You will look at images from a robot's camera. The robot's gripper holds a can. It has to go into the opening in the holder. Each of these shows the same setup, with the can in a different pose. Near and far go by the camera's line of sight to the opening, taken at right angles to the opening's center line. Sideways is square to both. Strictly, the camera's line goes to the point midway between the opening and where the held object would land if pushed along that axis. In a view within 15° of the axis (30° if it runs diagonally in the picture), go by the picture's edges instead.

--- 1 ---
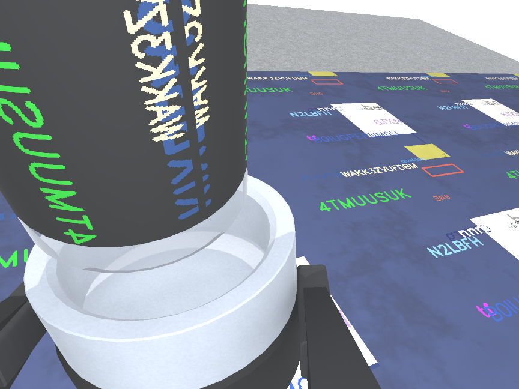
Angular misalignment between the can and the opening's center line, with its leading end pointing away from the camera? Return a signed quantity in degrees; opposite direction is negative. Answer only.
+13

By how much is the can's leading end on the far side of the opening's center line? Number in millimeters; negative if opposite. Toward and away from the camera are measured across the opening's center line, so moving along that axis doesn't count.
-0.7

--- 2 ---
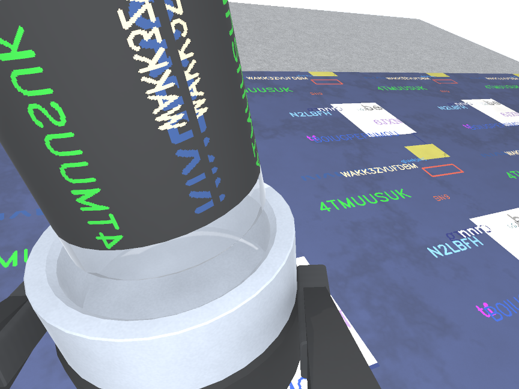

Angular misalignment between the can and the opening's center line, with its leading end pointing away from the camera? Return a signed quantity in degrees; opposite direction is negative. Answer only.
-3

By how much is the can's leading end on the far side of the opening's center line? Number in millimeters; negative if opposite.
+0.4

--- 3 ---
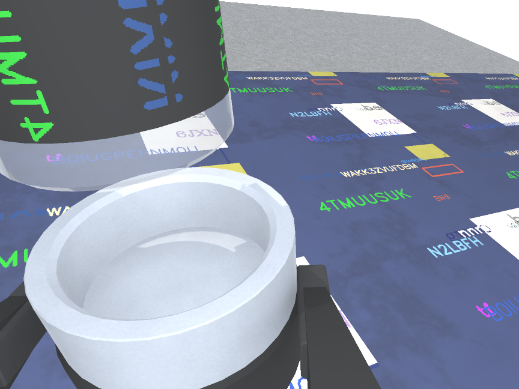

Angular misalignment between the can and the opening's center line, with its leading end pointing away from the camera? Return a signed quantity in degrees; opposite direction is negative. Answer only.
-3

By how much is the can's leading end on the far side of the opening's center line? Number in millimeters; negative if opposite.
+3.5

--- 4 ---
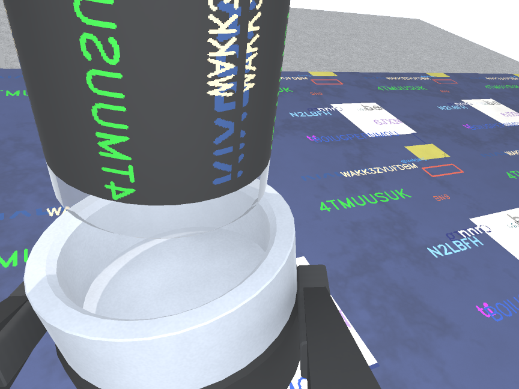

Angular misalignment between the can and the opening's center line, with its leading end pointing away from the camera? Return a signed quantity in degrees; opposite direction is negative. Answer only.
+5

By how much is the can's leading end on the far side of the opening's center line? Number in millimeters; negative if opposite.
+3.8

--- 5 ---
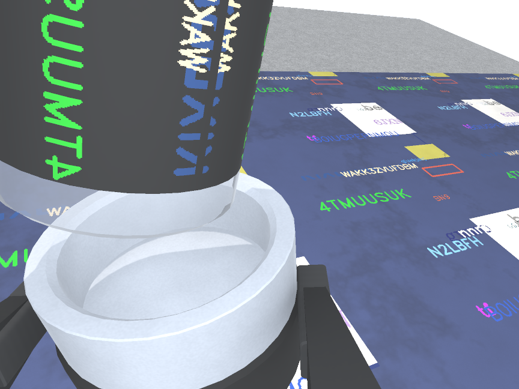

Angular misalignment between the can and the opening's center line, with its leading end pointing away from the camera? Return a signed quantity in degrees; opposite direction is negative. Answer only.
-3

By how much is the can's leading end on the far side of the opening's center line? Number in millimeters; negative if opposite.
-2.9

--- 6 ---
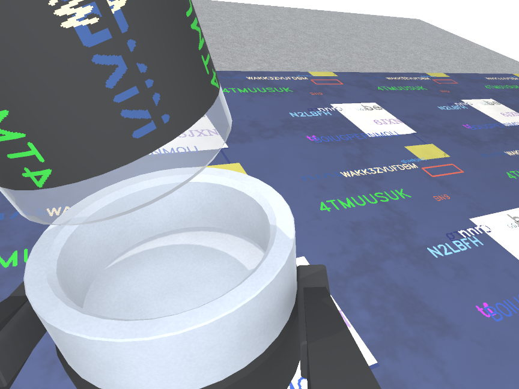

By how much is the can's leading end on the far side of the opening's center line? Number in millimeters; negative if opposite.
+1.9

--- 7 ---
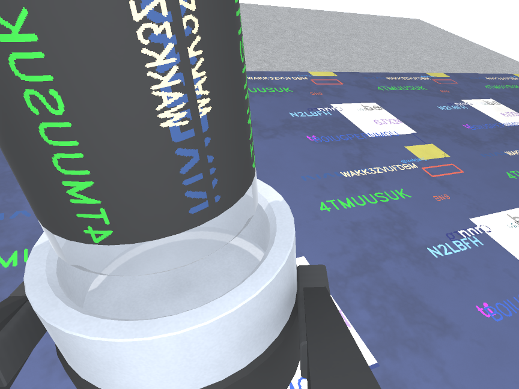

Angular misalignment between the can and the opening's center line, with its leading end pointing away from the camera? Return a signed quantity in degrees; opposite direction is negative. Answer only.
0

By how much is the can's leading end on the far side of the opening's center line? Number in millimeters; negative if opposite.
0.0

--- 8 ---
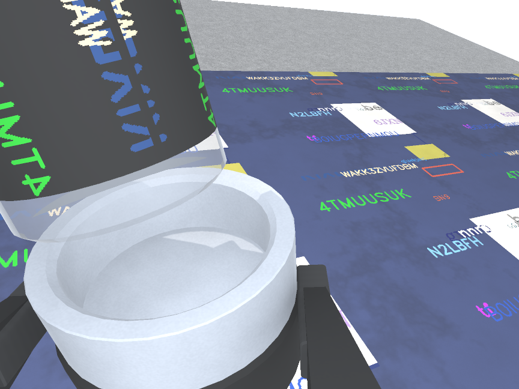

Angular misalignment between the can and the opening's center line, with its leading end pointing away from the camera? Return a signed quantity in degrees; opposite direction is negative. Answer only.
-14
